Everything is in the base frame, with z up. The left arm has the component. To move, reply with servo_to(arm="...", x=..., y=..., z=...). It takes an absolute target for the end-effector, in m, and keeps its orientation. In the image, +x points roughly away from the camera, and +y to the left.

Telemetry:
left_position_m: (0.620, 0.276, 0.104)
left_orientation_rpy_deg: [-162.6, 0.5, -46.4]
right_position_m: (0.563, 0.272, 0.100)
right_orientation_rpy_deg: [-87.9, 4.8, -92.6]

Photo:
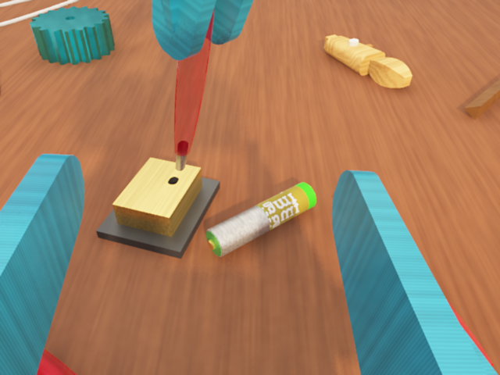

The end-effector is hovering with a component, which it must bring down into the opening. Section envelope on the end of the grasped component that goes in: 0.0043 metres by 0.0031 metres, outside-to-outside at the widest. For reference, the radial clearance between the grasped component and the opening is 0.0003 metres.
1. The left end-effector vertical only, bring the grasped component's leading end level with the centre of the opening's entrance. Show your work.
Now at (0.620, 0.276, 0.104)
Move by (0.000, 0.000, -0.008)
x: 0.620 + 0.000 = 0.620
y: 0.276 + 0.000 = 0.276
z: 0.104 - 0.008 = 0.096
=> servo_to(arm="left", x=0.620, y=0.276, z=0.096)
